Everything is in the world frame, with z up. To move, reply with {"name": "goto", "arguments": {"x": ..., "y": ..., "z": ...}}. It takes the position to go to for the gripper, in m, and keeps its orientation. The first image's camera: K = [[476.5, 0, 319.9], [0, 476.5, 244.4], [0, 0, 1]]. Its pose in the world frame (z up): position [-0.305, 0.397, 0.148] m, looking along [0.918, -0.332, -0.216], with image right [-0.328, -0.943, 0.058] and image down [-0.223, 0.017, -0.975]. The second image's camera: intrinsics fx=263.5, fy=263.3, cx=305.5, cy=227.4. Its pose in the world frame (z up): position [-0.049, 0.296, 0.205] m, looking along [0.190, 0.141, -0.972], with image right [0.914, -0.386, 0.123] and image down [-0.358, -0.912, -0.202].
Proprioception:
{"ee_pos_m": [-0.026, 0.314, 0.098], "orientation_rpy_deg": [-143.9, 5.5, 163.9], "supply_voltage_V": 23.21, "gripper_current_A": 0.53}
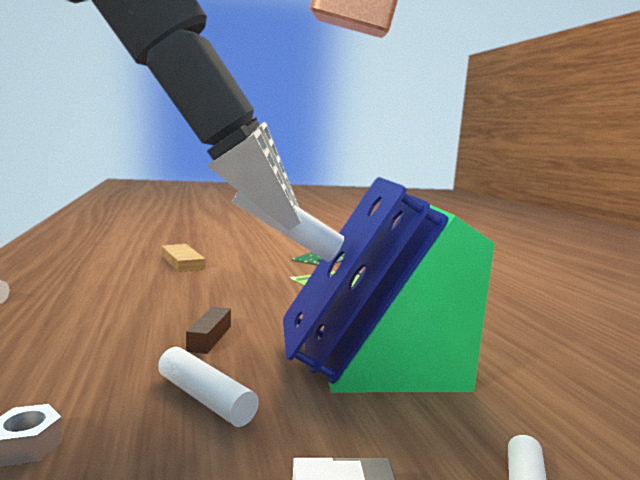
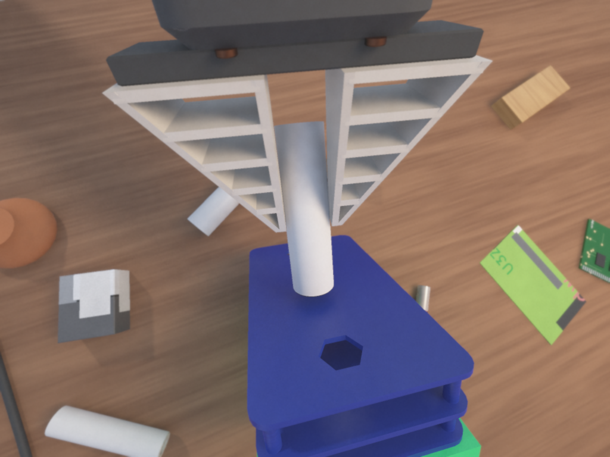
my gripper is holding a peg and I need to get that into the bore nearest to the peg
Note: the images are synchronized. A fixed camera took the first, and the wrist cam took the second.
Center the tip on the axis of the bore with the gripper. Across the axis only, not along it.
{"name": "goto", "arguments": {"x": -0.024, "y": 0.318, "z": 0.091}}
